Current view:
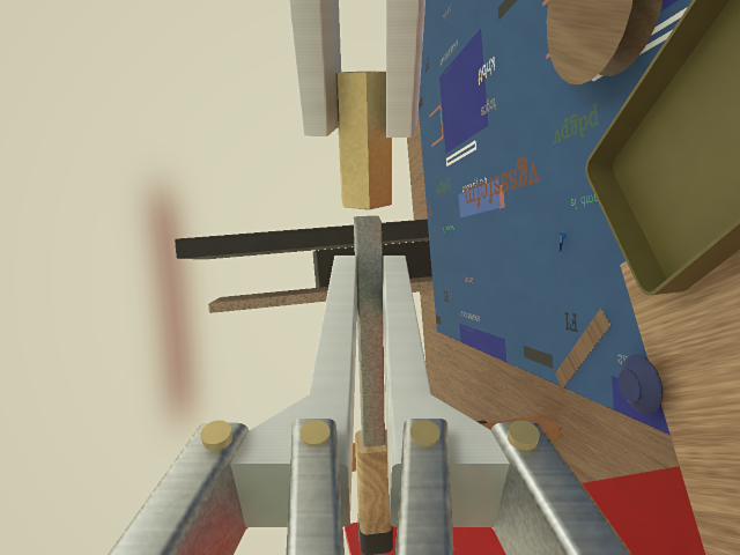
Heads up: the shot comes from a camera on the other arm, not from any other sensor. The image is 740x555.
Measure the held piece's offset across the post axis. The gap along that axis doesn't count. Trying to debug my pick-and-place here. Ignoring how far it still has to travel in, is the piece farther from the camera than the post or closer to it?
Farther
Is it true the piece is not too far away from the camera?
No
